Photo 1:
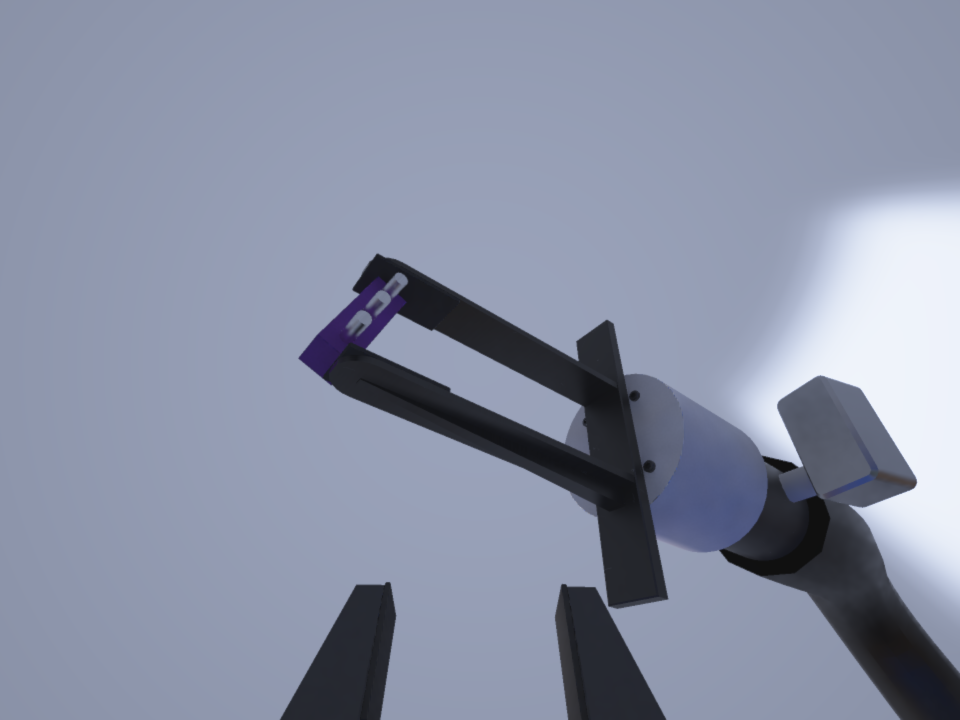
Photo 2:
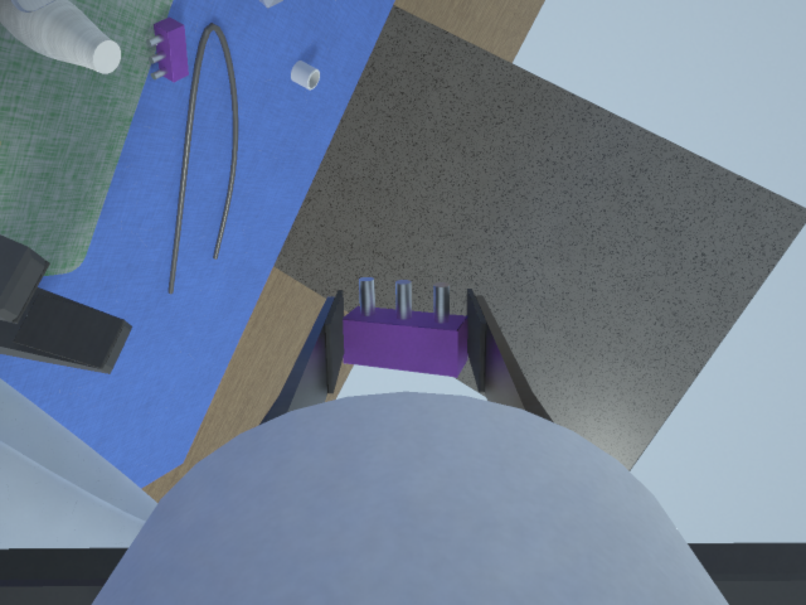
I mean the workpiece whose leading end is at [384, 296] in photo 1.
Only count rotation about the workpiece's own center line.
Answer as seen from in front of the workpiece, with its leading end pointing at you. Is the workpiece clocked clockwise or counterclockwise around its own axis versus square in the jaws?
Clockwise

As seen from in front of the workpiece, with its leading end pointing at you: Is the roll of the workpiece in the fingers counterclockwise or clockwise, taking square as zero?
Clockwise

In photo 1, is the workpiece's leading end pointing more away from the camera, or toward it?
Toward

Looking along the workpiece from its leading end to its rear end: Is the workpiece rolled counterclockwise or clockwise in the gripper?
Clockwise
